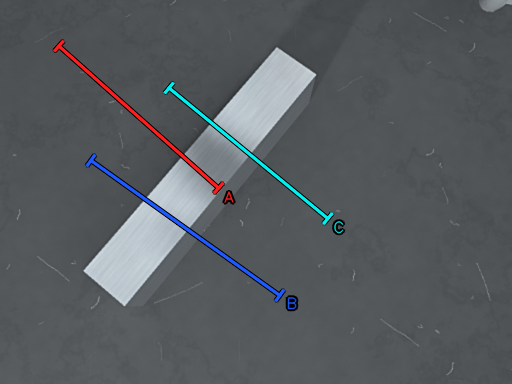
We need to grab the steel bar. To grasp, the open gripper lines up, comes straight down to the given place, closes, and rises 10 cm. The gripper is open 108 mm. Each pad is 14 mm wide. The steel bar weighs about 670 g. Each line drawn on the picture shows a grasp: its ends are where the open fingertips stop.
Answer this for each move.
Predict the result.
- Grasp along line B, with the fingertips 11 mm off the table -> It's held firmly, and lifts cleanly.
